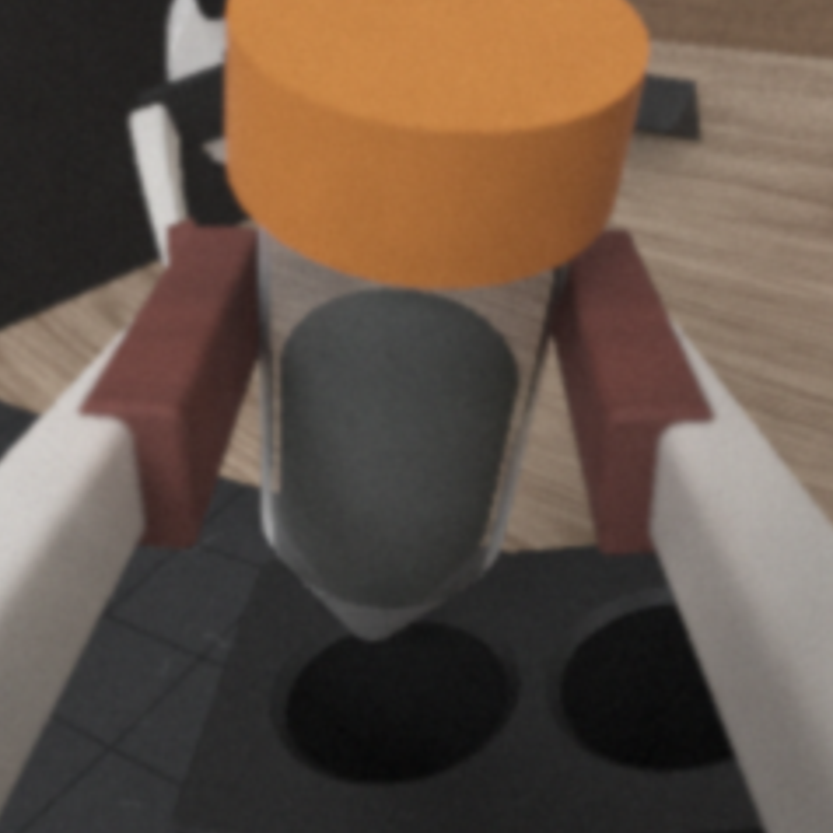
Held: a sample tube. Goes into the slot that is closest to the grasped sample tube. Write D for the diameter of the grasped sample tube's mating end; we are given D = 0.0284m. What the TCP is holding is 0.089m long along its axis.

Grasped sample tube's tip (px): [372, 617]
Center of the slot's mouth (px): [393, 688]
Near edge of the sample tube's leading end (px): [377, 639]
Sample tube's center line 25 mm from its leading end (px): [384, 509]
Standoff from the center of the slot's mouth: 9.9 mm
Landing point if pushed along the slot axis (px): [386, 665]
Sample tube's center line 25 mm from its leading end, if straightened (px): [333, 474]
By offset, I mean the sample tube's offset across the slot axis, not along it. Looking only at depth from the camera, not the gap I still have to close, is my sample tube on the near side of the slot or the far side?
It's on the far side.
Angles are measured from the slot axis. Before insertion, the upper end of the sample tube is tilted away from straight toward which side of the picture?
Right
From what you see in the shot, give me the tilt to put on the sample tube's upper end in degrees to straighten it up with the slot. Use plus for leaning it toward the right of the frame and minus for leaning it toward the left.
-11°
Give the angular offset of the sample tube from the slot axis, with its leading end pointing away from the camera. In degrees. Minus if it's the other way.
17
